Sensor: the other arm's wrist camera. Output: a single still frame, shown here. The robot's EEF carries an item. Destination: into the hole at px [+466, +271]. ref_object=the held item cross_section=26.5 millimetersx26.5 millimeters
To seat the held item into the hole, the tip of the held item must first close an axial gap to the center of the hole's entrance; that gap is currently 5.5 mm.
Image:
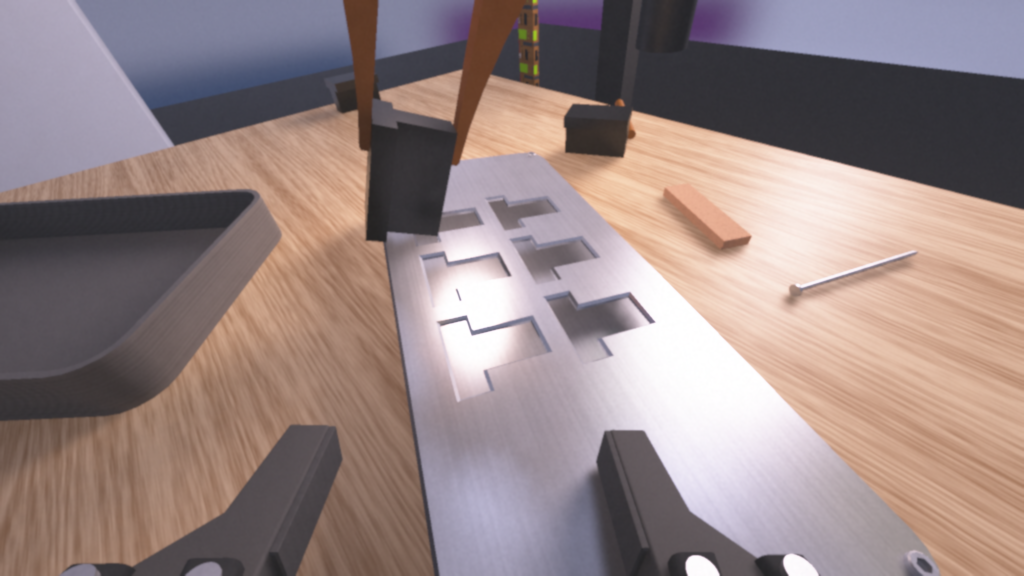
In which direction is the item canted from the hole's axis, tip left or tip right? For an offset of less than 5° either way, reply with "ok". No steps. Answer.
left

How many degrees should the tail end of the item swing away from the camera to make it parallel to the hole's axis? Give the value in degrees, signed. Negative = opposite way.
-1

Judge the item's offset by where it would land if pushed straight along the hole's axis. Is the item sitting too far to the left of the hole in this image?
Yes

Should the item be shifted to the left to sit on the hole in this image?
No

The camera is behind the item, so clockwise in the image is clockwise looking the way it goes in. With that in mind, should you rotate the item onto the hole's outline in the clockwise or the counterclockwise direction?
Rotate it in the counterclockwise direction.

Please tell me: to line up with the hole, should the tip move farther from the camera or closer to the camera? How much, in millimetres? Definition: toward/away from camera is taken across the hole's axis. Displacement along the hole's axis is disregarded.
closer, 28 mm

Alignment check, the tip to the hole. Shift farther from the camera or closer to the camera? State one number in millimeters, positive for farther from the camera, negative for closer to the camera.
-28
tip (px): (401, 224)
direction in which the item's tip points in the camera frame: [-0.28, 0.77, 0.58]
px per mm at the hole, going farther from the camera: 1.8
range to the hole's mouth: 13.5 cm
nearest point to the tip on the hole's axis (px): (465, 259)
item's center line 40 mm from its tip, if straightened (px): (378, 117)
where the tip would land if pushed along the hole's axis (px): (404, 236)
